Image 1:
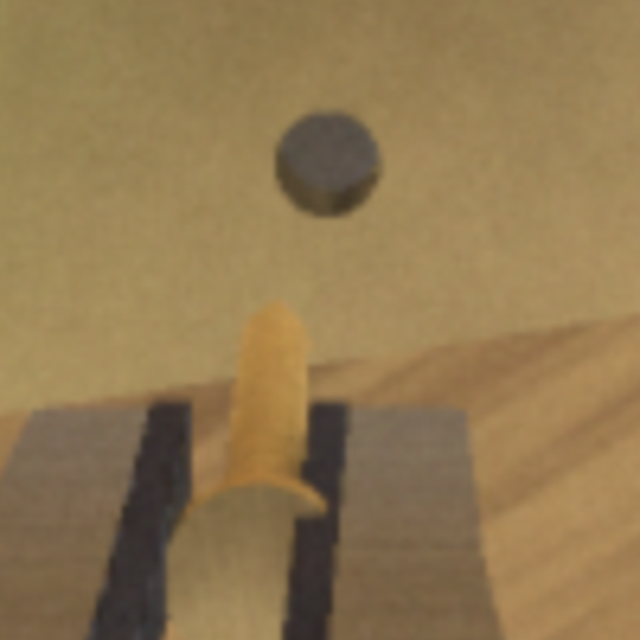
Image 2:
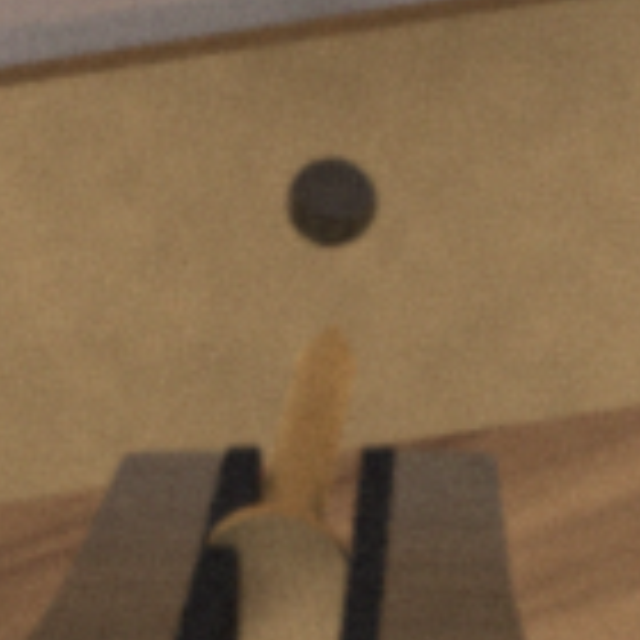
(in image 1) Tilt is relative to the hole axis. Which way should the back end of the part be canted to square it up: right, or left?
It should be canted left.
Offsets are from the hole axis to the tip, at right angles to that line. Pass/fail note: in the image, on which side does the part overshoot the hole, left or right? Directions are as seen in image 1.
Left
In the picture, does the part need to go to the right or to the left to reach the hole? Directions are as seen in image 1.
It needs to go to the right.
